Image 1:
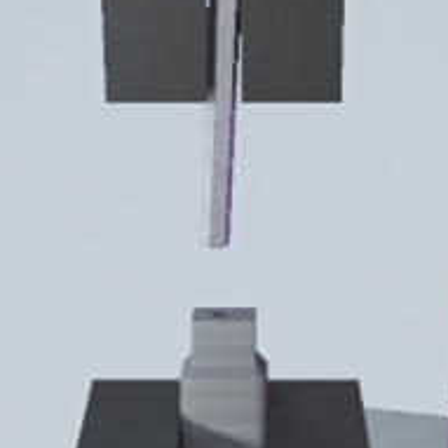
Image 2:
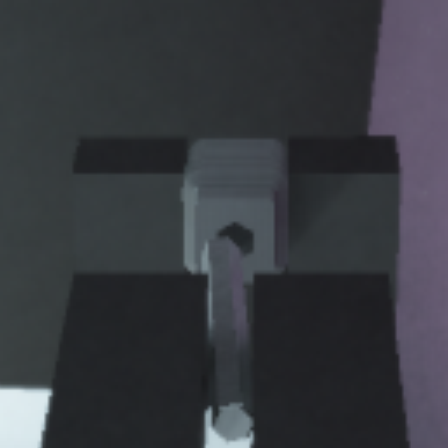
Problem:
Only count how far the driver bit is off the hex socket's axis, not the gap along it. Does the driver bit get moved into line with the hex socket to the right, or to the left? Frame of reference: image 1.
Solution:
right
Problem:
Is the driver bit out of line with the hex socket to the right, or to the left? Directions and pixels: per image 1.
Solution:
left
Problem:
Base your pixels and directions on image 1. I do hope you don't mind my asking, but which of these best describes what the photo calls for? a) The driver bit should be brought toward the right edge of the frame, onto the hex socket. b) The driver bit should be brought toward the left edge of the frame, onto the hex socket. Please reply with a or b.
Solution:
a
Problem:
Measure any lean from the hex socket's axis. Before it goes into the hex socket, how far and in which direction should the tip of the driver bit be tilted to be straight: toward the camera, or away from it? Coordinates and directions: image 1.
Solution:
8.4° toward the camera
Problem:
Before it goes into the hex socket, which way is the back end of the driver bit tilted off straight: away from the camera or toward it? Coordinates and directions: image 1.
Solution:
The back end is tilted 8.4° toward the camera.
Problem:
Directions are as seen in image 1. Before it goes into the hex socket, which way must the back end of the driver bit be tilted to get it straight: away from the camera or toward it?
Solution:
The back end must be tilted 8.4° away from the camera.
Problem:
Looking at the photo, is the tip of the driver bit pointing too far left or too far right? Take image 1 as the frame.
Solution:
It's pointing too far left.
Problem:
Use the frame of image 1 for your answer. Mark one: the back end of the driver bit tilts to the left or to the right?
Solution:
right
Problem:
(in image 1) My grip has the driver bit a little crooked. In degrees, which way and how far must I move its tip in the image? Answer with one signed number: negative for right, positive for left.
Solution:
-2.8°
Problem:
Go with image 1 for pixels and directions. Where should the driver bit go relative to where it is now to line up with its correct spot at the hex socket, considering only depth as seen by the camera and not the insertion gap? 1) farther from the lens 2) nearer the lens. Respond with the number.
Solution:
2
